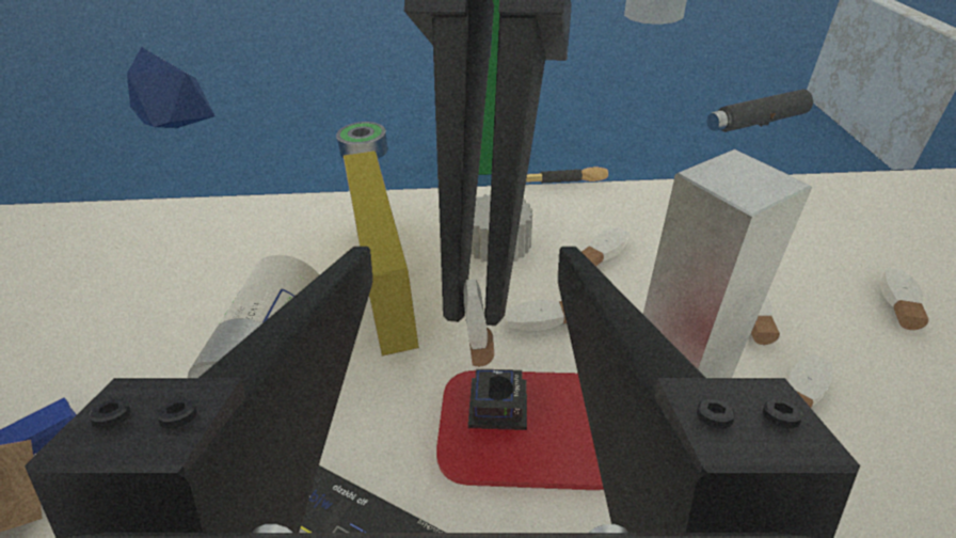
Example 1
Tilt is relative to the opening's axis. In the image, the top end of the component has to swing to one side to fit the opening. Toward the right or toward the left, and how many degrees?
Toward the right, 2.3°

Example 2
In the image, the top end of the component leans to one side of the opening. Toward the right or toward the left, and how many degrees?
Toward the left, 2.3°

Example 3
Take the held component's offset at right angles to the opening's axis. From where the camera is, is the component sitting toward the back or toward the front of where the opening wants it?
front

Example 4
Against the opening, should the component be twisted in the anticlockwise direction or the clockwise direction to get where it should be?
clockwise

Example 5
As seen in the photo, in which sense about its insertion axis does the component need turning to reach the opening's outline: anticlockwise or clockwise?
clockwise

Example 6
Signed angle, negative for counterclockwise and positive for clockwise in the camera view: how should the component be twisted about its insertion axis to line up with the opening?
8.9°

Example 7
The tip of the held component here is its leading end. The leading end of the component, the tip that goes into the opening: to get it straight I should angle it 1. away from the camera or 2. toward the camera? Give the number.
2

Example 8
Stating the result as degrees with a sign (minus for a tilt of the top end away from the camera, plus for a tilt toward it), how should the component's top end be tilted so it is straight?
-6.3°

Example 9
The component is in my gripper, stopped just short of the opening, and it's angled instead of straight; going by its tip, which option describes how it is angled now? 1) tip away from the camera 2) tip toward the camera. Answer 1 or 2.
1

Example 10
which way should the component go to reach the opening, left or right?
right

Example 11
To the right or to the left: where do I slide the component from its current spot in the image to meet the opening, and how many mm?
To the right, 6.5 mm

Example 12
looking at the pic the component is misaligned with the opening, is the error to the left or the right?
to the left
